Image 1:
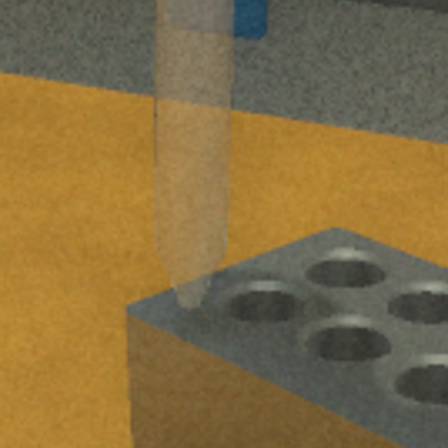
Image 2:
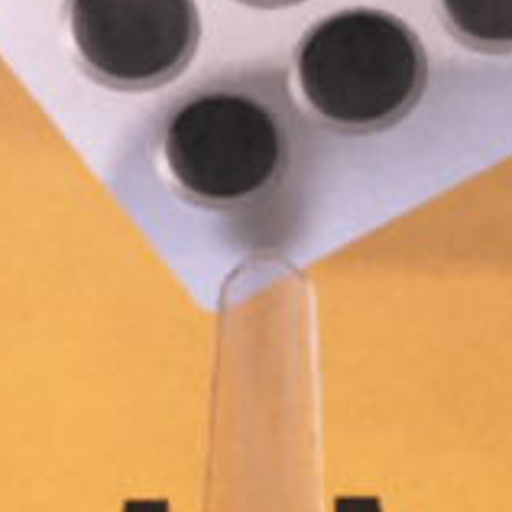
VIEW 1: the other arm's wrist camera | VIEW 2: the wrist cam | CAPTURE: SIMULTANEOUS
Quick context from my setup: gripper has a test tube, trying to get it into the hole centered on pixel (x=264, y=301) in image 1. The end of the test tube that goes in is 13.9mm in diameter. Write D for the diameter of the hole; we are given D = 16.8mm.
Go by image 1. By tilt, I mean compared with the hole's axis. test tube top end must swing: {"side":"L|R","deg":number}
{"side":"L","deg":2}
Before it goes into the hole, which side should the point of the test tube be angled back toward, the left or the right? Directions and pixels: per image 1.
It should be angled back toward the right.
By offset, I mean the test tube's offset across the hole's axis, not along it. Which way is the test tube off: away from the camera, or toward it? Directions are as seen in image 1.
toward
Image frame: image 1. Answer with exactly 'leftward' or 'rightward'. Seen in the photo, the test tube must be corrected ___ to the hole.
rightward
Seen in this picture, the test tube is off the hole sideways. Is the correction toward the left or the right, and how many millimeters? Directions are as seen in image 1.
Toward the right, 14.6 mm
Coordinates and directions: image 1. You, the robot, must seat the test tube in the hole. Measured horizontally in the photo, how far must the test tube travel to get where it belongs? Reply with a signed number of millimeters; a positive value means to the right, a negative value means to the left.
+14.6 mm
